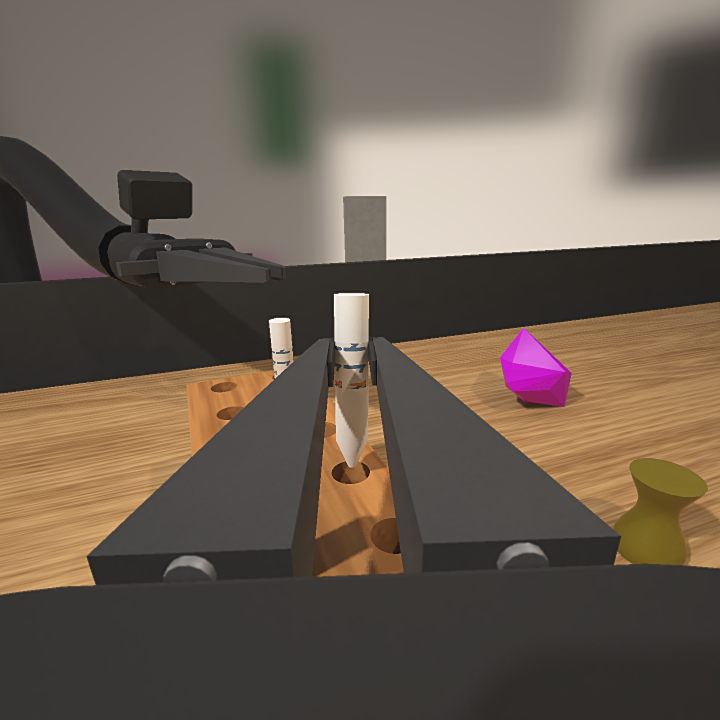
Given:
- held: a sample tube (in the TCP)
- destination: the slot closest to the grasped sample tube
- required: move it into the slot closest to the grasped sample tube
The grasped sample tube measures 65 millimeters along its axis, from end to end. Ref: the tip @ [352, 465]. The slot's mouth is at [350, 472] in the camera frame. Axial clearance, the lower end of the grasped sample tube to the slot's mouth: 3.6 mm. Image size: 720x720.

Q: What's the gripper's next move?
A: Swing the sample tube's upper end 7° towards the camera, pivoting on its tip. Shift the sample tube 1.1 mm away from the camera. Then slide it straight in.
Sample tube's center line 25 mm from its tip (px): [351, 403]
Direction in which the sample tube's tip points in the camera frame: [0.00, 0.97, 0.22]
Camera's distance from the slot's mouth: 16.5 cm
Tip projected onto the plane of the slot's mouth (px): [352, 473]
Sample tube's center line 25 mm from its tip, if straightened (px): [350, 407]
